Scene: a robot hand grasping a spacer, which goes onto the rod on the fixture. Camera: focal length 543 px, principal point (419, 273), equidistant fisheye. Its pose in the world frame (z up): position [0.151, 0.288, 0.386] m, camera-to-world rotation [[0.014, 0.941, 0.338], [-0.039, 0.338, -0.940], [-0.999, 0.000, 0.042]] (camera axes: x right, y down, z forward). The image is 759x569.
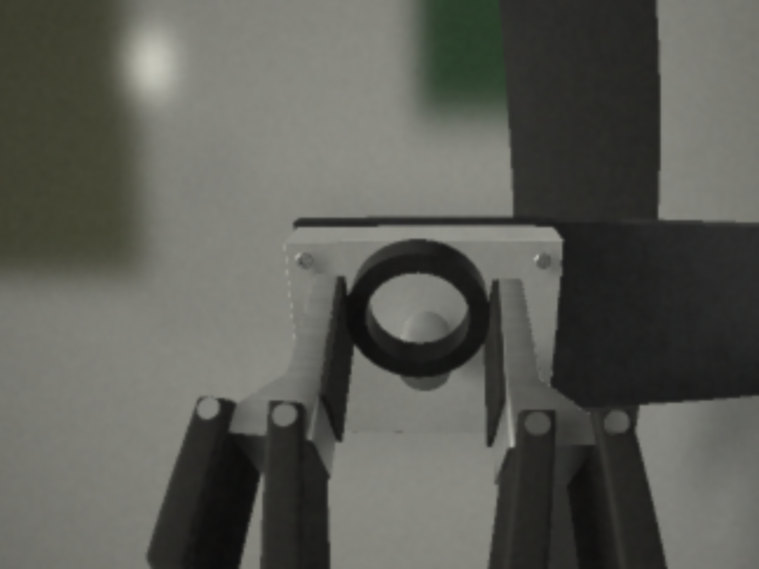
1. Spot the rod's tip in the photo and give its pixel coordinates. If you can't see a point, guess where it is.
(424, 368)

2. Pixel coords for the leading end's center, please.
(418, 301)

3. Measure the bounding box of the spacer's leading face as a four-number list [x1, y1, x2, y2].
[351, 238, 487, 357]

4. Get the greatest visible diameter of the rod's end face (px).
54

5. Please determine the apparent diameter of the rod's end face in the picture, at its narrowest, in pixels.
46

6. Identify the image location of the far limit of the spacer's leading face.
(414, 357)

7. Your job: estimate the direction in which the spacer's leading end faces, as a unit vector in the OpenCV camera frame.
[0.03, -0.44, 0.90]

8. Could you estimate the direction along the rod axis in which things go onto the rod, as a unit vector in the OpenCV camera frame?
[0.04, -0.34, 0.94]

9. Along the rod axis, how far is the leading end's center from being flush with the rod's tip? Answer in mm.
2.0 mm

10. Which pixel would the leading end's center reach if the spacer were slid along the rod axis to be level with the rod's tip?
(419, 298)

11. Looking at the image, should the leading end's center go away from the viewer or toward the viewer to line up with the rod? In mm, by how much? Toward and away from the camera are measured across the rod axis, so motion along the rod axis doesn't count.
19.0 mm away

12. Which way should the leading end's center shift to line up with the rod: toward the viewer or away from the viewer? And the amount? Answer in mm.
19.0 mm away

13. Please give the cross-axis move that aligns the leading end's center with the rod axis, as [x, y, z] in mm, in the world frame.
[19.1, 0.0, -1.0]

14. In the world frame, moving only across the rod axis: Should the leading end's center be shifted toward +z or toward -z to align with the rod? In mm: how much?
1.0 mm -z

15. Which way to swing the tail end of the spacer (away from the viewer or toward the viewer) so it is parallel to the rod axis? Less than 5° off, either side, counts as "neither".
Toward

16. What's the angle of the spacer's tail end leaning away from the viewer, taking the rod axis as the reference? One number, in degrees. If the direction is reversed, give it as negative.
7

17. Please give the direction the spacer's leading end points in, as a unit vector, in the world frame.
[-0.11, -0.99, 0.00]

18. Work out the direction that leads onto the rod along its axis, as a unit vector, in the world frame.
[0.00, -1.00, 0.00]

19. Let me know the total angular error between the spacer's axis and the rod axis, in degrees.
7
